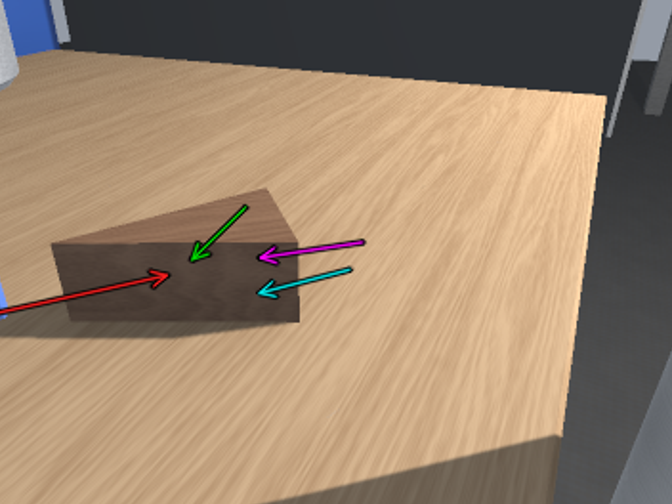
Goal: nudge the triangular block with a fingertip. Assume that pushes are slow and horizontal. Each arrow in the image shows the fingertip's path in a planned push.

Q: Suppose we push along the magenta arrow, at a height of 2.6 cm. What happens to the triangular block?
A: It slides, and turns clockwise by about 10° (seen from above).
